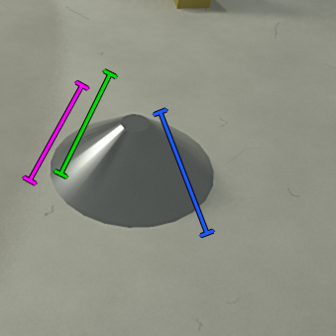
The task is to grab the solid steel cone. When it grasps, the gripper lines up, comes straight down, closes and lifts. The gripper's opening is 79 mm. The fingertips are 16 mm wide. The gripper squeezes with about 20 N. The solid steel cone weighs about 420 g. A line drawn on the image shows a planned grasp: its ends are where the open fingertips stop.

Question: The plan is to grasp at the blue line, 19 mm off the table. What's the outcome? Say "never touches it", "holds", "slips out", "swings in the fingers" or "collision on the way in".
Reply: slips out
